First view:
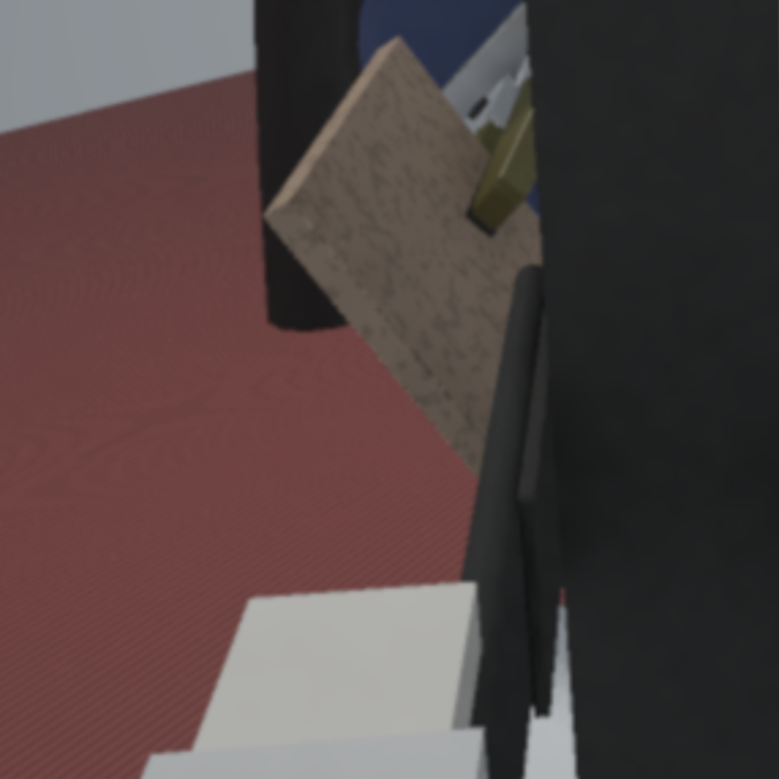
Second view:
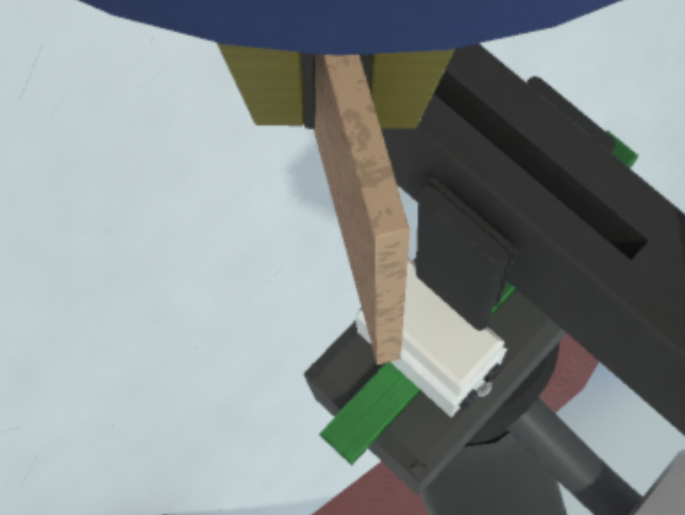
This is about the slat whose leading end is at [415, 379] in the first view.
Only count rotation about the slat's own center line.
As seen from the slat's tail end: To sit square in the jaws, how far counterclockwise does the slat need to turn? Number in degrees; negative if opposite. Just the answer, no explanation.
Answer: -14
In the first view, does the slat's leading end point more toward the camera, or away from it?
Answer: toward
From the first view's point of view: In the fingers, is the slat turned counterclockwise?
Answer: no
